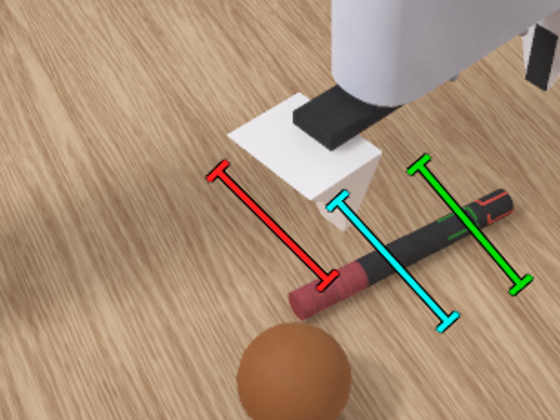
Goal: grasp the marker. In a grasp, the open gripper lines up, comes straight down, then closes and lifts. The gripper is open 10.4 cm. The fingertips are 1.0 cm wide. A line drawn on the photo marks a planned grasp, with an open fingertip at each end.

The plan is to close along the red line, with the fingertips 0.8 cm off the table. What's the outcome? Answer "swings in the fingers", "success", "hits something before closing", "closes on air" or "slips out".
hits something before closing
